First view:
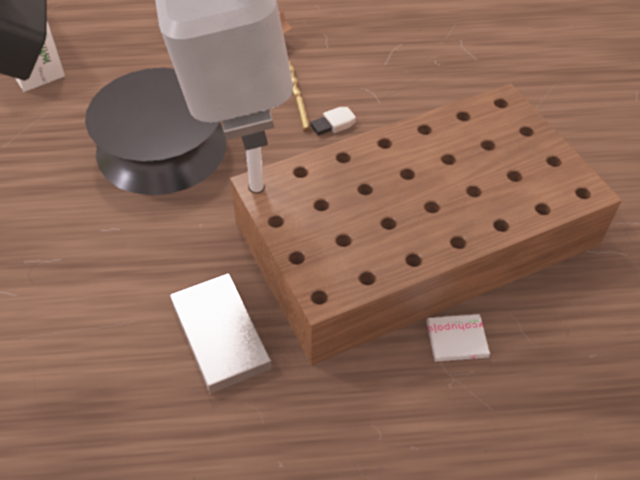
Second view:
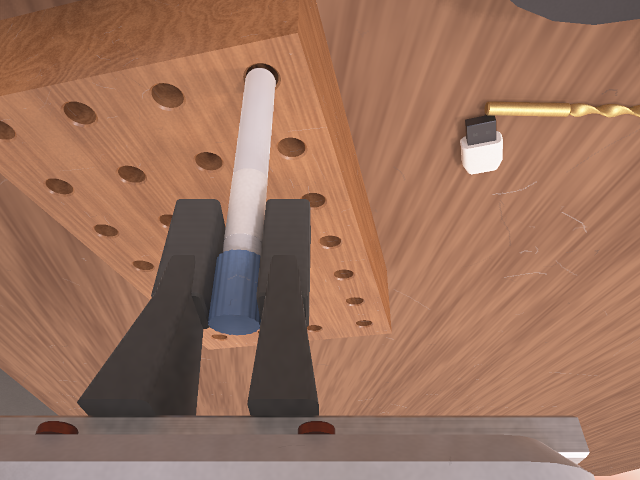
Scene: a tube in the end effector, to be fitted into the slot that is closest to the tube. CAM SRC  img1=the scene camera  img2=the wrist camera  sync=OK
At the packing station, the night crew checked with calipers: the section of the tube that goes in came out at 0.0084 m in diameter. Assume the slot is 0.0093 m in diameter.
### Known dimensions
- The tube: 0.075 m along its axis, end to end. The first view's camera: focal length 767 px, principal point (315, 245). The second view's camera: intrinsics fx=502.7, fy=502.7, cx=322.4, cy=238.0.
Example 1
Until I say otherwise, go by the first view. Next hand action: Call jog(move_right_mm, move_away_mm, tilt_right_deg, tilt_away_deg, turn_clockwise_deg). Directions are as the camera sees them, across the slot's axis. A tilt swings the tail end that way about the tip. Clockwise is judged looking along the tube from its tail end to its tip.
jog(0.0, 0.3, 0, 0, 0)
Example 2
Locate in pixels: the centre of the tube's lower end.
(256, 187)
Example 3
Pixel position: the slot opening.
(256, 187)
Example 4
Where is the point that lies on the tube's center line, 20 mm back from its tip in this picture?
(254, 164)
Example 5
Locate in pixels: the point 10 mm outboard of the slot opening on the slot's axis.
(255, 175)
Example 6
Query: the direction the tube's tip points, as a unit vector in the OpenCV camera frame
[0.00, 0.61, 0.79]
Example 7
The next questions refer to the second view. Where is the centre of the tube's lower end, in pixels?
(260, 79)
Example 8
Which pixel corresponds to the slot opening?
(262, 78)
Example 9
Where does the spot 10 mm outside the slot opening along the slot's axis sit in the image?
(259, 103)
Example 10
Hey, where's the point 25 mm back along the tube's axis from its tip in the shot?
(253, 143)
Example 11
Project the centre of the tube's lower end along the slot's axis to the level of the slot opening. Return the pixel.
(260, 78)
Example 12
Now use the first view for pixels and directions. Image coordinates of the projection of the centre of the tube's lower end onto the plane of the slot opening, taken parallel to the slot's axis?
(256, 187)
